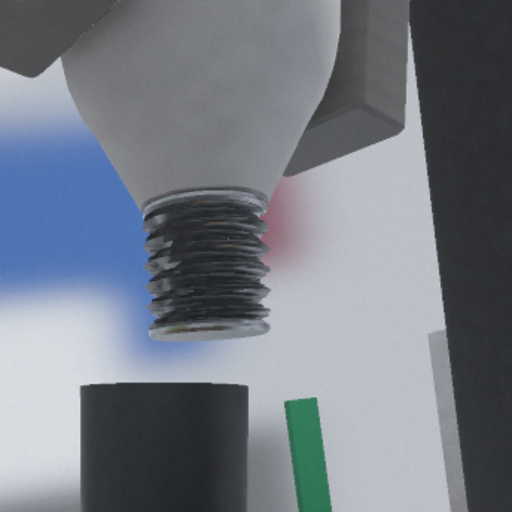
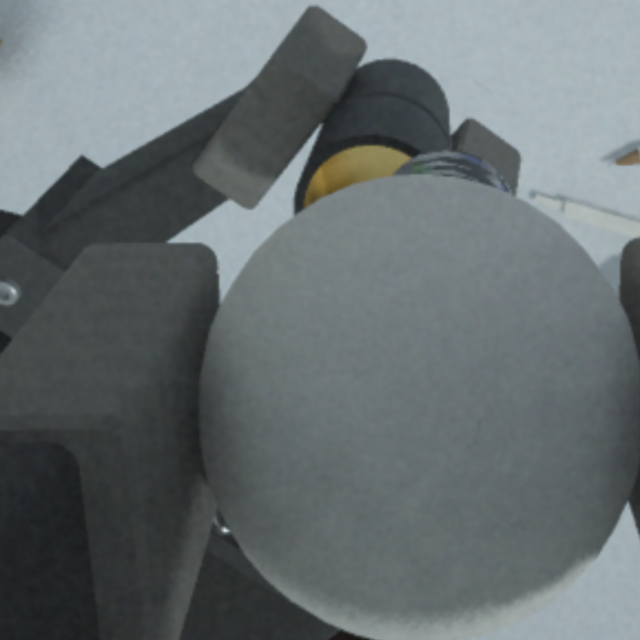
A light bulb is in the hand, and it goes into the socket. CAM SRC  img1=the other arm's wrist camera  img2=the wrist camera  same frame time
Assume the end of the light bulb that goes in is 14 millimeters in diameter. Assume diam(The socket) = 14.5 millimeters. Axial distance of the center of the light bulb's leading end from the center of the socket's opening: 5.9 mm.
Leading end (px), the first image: (209, 336)
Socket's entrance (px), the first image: (164, 386)
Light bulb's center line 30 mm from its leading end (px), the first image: (197, 52)
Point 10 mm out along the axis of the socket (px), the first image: (164, 286)
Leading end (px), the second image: (447, 212)
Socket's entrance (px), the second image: (372, 210)
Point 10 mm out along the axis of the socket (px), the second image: (364, 250)
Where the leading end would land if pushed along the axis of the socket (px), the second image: (447, 190)
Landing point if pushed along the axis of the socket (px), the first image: (209, 389)

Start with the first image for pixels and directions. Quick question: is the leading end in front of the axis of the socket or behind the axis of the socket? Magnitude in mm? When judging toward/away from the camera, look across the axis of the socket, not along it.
Behind, 7 mm

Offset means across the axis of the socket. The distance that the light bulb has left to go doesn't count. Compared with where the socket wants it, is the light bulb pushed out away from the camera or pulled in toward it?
Pushed out

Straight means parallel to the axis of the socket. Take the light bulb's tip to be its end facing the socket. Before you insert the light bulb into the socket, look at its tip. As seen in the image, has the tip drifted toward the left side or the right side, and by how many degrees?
The right side, 2.7 degrees

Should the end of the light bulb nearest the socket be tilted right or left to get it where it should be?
left

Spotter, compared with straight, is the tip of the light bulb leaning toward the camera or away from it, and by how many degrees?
Away from the camera, 2.2°

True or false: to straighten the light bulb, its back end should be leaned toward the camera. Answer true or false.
false
